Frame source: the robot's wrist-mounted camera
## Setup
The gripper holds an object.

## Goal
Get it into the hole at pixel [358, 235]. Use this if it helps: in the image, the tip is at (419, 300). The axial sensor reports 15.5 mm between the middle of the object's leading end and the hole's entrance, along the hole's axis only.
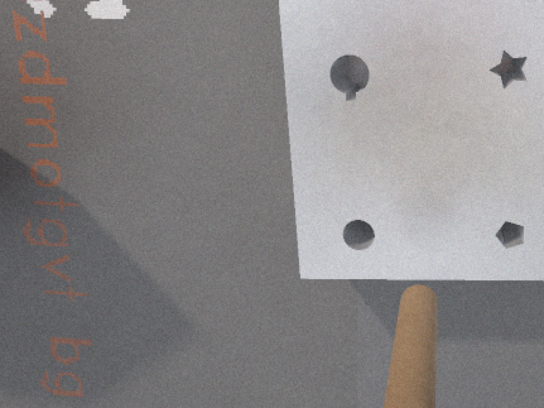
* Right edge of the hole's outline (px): (374, 238)
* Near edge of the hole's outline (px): (361, 220)
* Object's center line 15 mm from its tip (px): (413, 363)
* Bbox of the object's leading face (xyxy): [404, 286, 434, 314]
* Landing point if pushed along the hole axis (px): (423, 254)
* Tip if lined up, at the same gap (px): (342, 276)

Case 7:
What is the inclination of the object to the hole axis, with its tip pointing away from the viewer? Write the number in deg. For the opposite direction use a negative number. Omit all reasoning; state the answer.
1

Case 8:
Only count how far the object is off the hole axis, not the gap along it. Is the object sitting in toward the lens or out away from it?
out

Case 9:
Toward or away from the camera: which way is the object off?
Away from the camera
